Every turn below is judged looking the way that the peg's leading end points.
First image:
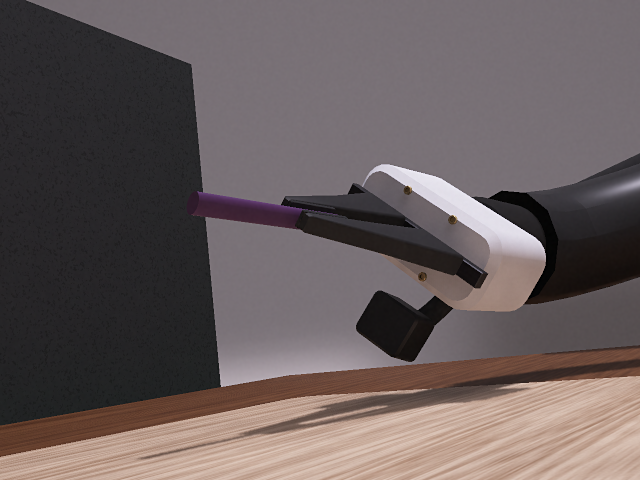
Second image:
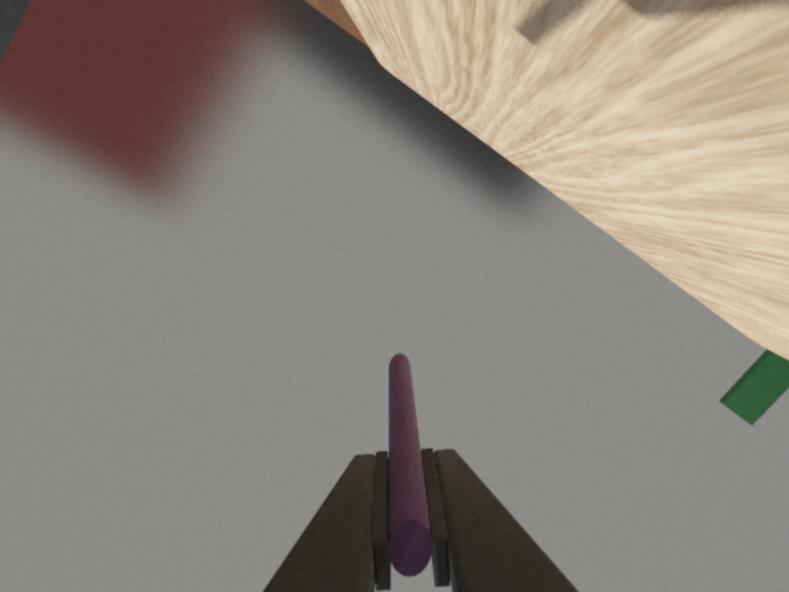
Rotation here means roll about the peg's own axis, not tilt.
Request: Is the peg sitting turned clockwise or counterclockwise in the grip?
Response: Clockwise
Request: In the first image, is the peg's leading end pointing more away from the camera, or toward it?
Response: Toward
